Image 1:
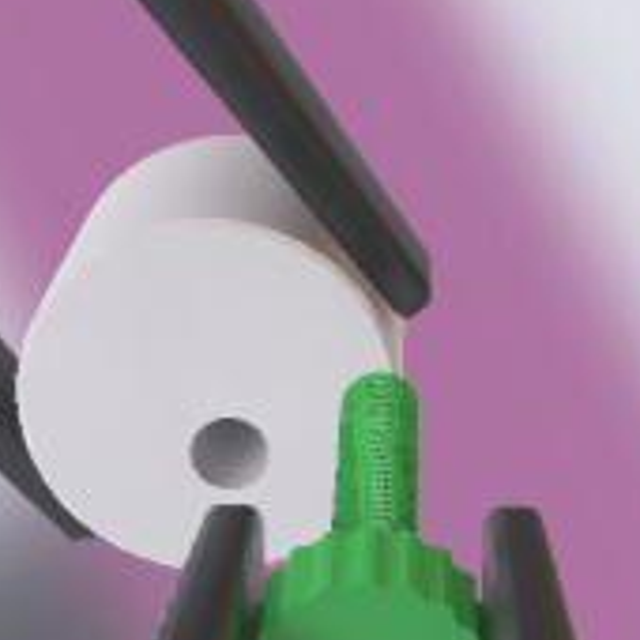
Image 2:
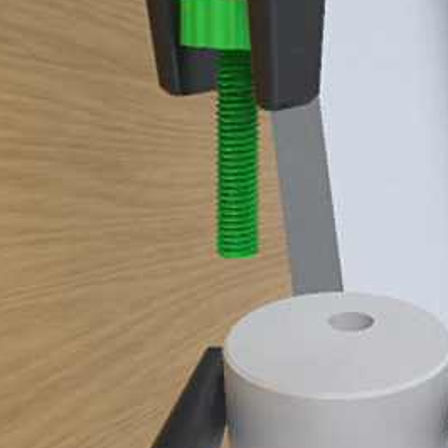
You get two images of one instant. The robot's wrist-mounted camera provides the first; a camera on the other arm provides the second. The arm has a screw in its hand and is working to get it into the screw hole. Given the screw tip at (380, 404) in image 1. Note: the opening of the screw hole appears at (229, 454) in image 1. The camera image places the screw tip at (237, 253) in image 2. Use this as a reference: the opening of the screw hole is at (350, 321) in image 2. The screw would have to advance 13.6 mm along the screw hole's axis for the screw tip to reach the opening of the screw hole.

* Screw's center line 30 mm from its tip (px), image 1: (372, 572)
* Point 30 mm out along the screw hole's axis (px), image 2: (350, 167)
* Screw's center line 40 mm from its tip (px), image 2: (238, 32)
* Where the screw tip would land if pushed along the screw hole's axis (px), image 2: (240, 320)
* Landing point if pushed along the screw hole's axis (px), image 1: (383, 351)

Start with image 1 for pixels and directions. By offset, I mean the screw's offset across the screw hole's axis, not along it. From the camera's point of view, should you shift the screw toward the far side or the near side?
The far side

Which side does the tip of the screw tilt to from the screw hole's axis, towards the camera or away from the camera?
Towards

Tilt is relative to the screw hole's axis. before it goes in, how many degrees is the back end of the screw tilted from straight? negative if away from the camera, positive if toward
-4°

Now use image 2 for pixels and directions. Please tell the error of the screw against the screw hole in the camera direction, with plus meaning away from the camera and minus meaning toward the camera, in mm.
+2.1 mm
